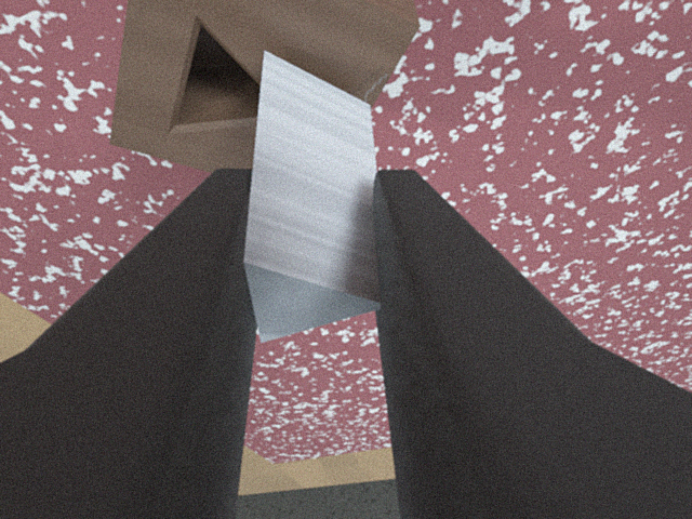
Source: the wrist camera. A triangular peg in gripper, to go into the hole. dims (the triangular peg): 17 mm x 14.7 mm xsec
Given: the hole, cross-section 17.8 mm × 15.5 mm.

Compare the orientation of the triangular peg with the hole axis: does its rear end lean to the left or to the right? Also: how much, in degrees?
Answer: 1° left

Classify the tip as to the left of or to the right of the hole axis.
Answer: right

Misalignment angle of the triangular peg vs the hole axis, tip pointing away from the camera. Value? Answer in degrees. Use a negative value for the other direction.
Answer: -2

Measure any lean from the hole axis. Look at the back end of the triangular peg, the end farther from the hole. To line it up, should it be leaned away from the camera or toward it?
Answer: Toward it

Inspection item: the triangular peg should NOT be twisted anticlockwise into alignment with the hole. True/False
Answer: True

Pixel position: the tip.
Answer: [303, 104]

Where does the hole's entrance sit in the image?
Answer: [221, 94]

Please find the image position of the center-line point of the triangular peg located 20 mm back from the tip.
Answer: [301, 207]

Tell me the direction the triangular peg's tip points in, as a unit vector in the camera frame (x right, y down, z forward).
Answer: [-0.04, -0.82, 0.58]

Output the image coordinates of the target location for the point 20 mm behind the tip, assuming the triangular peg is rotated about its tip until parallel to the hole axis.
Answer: [303, 204]

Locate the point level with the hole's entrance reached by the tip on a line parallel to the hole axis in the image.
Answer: [303, 94]

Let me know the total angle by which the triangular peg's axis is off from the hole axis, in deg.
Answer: 2
